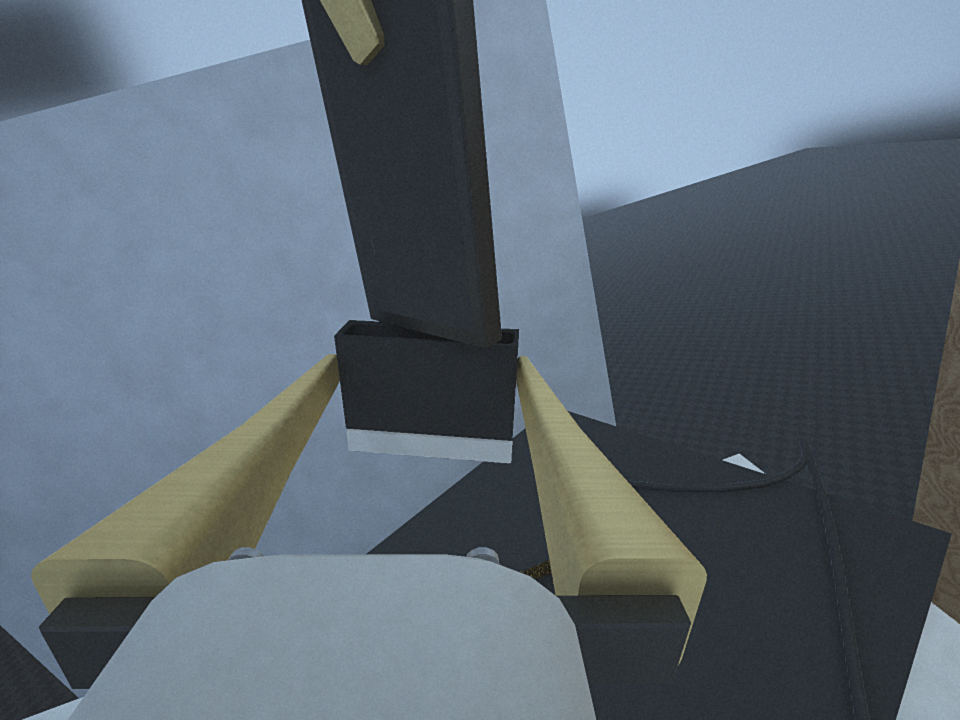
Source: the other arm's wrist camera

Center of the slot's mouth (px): (429, 332)
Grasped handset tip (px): (430, 327)
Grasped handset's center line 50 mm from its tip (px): (407, 182)
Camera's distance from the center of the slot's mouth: 17.3 cm
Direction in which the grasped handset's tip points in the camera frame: [0.10, 0.89, 0.44]
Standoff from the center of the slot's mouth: 3.1 mm
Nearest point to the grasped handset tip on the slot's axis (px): (428, 324)
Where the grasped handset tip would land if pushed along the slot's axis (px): (430, 335)
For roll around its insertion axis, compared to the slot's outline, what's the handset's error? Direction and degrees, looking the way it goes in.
Clockwise 34°
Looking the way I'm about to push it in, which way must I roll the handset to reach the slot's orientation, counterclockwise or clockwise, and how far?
Counterclockwise, 34°.
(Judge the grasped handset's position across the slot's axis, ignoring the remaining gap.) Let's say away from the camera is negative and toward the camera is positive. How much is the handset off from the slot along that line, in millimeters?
+3.2 mm
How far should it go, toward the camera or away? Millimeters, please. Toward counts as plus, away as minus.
-3.2 mm
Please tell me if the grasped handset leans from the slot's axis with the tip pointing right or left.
Right
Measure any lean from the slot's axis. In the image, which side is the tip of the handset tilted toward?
Right
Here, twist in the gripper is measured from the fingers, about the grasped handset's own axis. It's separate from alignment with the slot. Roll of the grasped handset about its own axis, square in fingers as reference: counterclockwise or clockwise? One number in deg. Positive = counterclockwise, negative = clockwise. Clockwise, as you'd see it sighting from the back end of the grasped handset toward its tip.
0
